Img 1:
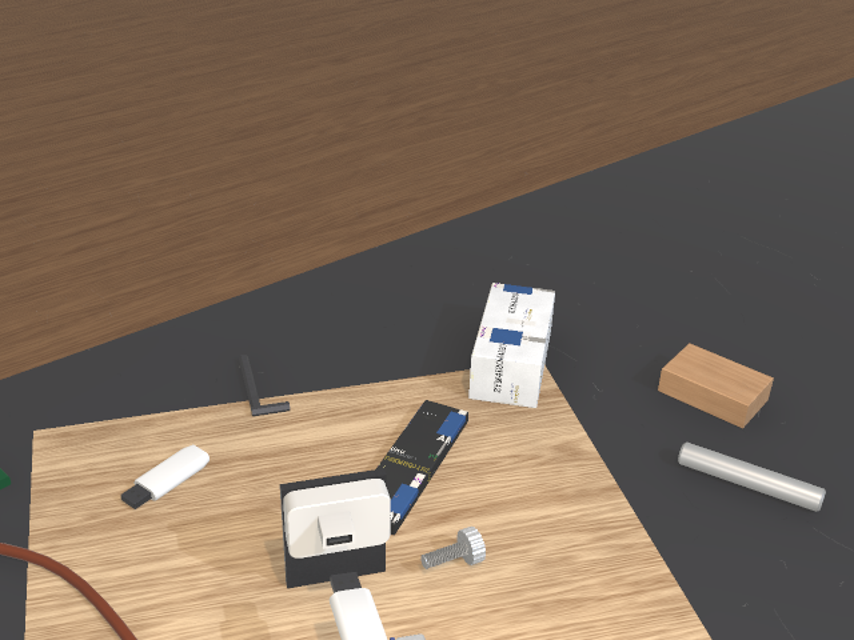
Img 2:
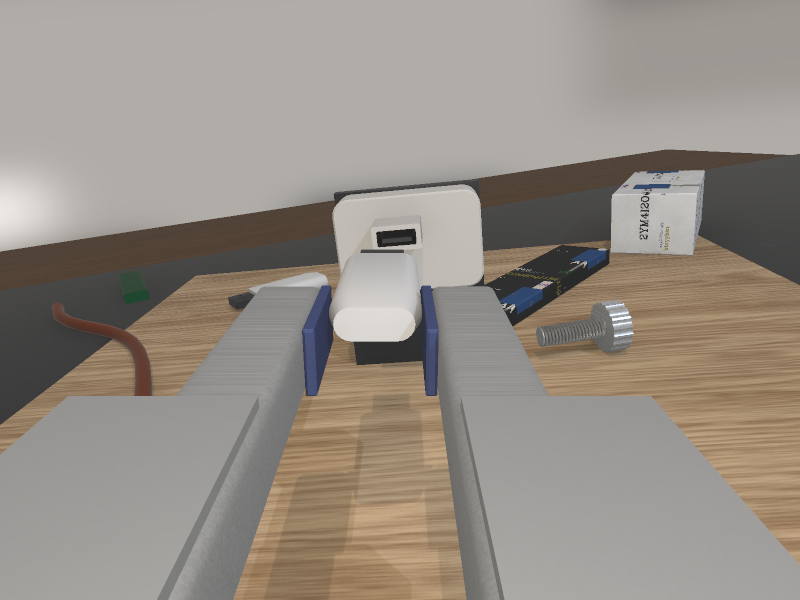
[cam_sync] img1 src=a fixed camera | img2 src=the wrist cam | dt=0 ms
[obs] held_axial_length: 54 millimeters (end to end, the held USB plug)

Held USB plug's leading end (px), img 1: (343, 576)
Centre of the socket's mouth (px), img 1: (339, 540)
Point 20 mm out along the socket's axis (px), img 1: (347, 571)
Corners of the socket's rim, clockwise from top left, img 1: (325, 538), (352, 534), (352, 541), (326, 546)
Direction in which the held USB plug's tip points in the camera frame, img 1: [-0.31, -0.53, 0.79]
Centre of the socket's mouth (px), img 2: (396, 238)
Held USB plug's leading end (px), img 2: (382, 256)
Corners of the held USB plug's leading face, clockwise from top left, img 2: (360, 249), (403, 249), (403, 264), (361, 264)
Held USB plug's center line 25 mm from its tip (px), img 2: (379, 282)
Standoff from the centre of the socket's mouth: 23.0 mm
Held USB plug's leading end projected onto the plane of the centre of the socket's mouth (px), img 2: (388, 238)
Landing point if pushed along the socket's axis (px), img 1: (333, 541)
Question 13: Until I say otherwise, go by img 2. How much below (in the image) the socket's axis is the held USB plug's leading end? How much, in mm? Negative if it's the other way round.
0.2
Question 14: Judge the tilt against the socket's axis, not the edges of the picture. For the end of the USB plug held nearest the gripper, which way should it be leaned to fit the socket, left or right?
left
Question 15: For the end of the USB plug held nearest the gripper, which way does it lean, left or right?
right
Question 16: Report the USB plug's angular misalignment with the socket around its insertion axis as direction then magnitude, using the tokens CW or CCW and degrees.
CW 6
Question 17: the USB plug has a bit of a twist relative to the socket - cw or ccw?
cw
